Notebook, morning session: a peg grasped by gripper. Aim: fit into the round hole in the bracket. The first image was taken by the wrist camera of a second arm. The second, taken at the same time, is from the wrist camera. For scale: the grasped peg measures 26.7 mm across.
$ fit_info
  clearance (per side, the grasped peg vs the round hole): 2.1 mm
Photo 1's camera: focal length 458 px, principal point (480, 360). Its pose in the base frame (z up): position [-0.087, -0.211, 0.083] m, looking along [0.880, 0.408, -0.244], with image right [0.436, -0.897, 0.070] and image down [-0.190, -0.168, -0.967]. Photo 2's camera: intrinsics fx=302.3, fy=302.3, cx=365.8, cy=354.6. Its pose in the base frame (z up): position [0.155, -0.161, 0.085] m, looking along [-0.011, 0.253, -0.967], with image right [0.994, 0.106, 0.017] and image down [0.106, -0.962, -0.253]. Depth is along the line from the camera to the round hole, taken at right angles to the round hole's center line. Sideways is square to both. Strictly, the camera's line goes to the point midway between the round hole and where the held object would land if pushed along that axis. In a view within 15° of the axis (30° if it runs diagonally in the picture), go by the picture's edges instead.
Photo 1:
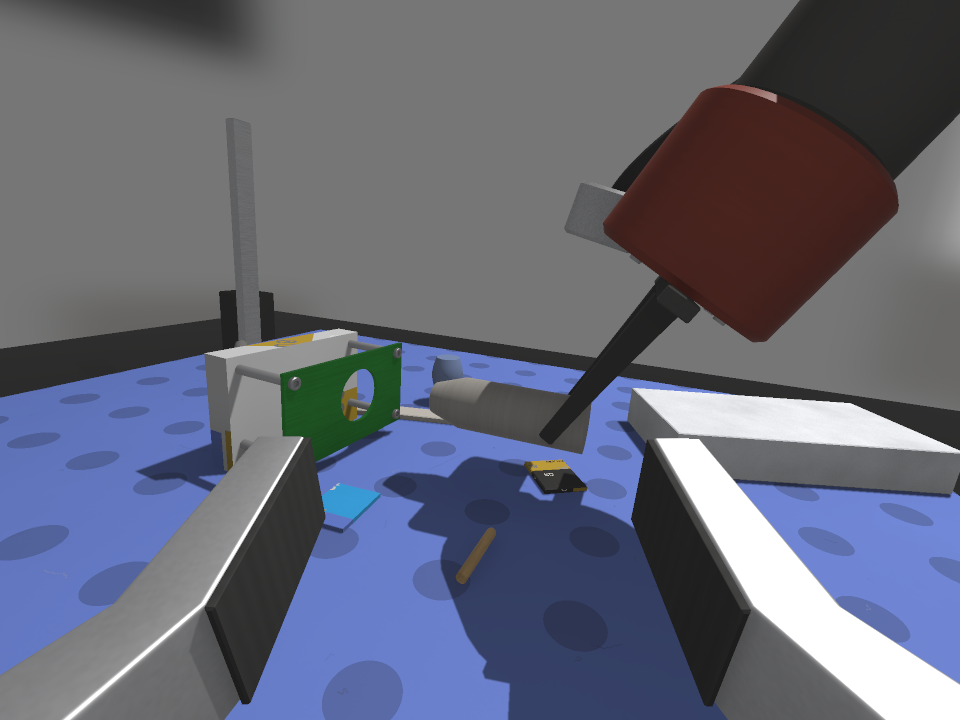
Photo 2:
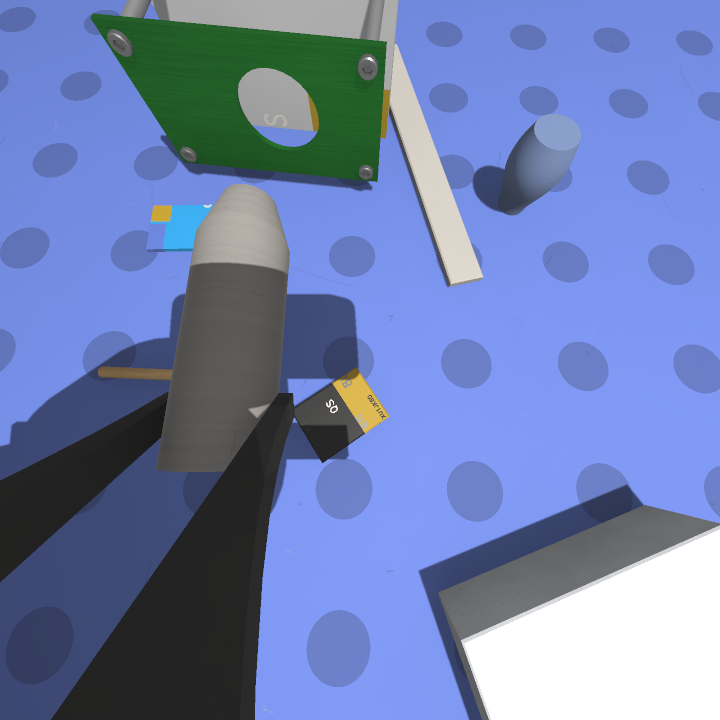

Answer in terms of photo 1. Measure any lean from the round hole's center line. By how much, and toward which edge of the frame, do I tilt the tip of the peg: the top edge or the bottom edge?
2° toward the top edge
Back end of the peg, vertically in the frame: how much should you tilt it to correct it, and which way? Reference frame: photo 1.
2°, down
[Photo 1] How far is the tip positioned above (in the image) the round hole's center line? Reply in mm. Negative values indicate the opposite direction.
8.7
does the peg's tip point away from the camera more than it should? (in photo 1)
no
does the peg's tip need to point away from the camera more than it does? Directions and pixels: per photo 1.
yes
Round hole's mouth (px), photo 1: (360, 395)
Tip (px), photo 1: (435, 397)
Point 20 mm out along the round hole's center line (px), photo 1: (388, 402)
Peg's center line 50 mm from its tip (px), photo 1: (527, 415)
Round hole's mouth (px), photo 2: (279, 114)
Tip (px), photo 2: (250, 203)
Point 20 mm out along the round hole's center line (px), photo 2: (269, 155)
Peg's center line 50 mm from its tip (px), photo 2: (232, 355)
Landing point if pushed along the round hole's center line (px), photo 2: (277, 90)
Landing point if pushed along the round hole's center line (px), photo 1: (362, 380)
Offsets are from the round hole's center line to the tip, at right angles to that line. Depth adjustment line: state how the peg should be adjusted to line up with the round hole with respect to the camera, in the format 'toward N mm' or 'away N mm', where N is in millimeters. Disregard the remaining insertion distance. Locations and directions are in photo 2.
away 8.5 mm
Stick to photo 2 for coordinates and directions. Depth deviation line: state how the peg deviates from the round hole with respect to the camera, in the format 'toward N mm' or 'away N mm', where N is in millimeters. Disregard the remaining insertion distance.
toward 8.5 mm
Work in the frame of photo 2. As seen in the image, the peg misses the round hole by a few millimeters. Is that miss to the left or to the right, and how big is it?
To the left, 2.3 mm
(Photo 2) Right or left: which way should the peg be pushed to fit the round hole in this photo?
It should be pushed to the right.
